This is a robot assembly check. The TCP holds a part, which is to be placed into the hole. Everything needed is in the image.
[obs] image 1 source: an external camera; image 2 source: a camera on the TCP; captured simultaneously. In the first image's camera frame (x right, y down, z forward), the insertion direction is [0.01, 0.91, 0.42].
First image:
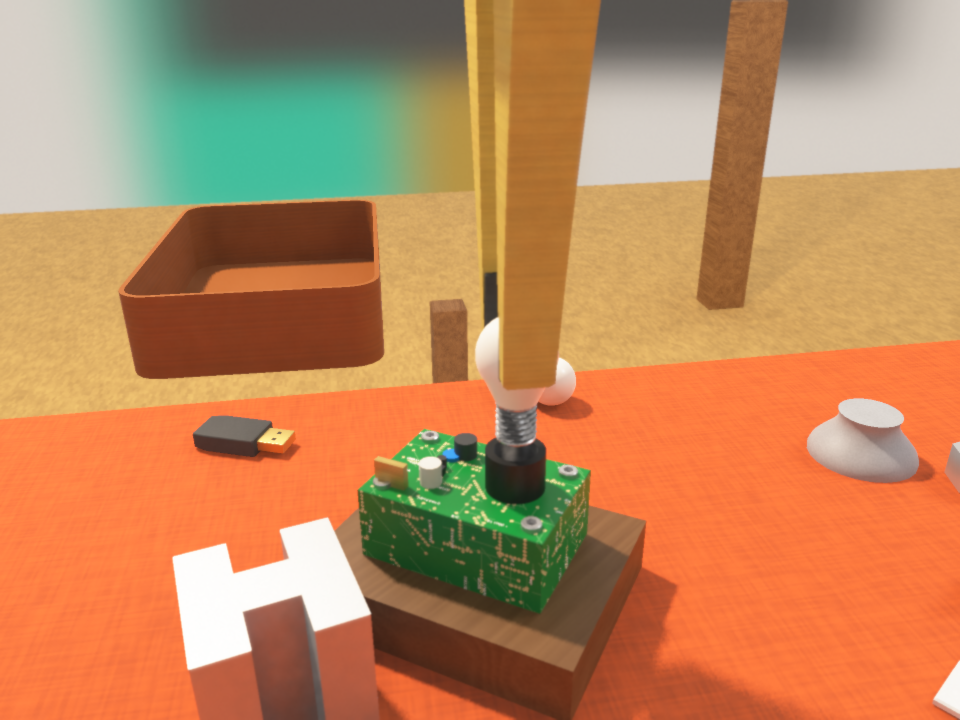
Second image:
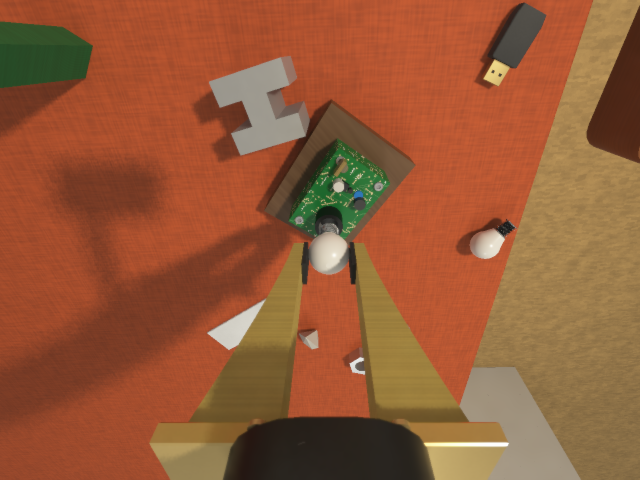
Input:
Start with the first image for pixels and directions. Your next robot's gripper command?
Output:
It's lined up and straight, so push it straight in.
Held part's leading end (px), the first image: (515, 436)
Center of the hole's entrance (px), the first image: (515, 449)
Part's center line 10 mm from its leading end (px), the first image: (516, 406)
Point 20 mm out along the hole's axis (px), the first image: (516, 388)
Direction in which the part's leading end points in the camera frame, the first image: [0.01, 0.90, 0.43]
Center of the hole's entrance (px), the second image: (328, 227)
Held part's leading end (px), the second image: (328, 230)
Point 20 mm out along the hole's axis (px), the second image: (328, 244)
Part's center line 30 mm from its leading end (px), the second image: (328, 257)
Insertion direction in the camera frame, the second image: [0.00, -0.53, 0.85]
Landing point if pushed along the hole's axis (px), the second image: (328, 227)
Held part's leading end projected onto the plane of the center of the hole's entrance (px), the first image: (515, 449)
